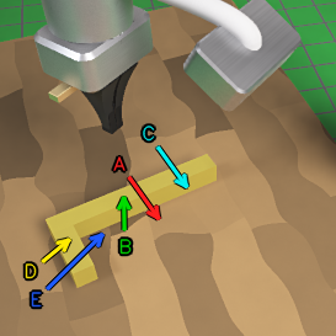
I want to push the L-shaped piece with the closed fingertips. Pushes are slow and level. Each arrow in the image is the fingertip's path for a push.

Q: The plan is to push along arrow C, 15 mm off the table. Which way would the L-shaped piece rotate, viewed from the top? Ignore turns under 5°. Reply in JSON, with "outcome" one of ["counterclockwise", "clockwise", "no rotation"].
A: {"outcome": "clockwise"}
